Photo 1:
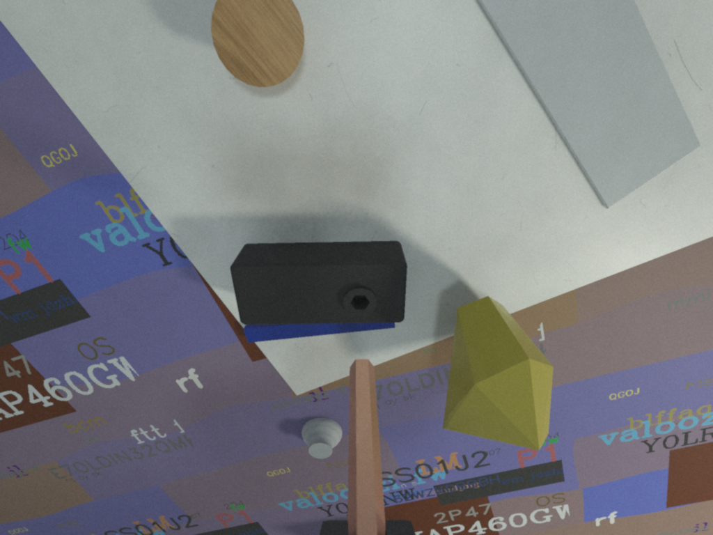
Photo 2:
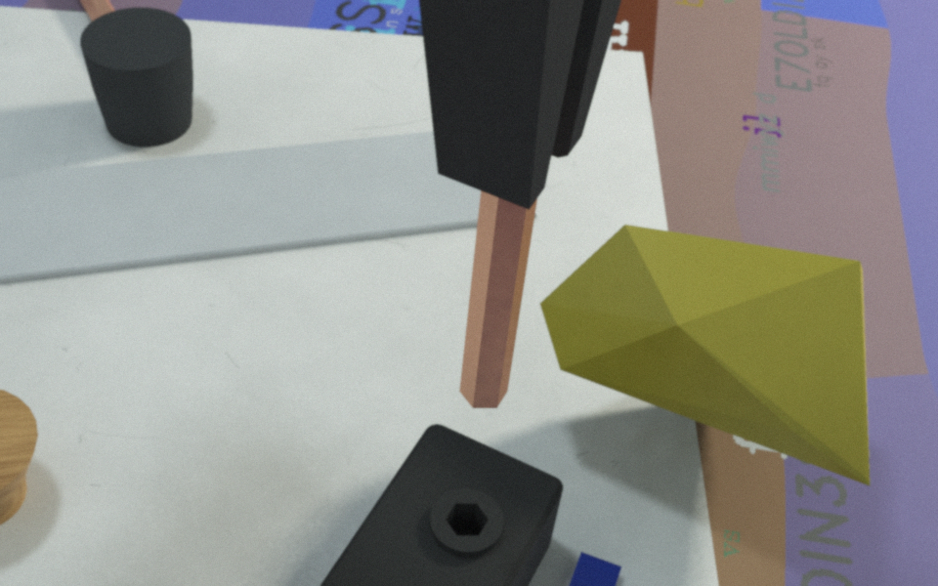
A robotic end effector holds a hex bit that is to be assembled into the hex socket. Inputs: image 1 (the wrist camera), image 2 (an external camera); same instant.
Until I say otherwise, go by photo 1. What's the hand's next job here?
It's lined up and straight, so guide it straight in.

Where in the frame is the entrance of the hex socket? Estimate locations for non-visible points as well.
(360, 302)

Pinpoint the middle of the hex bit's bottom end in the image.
(361, 366)

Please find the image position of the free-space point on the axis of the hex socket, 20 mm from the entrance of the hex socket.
(360, 327)

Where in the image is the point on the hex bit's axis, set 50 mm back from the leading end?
(365, 500)

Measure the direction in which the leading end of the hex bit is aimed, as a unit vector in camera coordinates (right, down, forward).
[0.01, -0.46, 0.89]

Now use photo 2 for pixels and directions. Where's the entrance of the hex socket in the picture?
(467, 519)

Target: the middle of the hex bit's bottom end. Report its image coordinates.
(483, 393)

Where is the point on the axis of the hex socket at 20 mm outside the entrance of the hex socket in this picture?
(473, 466)

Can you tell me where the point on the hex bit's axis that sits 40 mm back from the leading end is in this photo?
(502, 244)

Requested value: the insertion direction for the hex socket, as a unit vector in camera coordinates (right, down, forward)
[-0.07, 0.69, 0.72]

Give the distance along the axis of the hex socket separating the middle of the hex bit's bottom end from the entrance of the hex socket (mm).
44.5 mm

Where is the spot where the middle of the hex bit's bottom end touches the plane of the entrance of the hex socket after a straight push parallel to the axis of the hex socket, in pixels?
(466, 519)

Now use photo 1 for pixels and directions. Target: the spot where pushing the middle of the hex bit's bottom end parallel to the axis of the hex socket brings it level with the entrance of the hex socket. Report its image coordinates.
(360, 302)

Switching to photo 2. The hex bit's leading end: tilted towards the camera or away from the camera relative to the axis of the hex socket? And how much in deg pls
Away, 0.1°
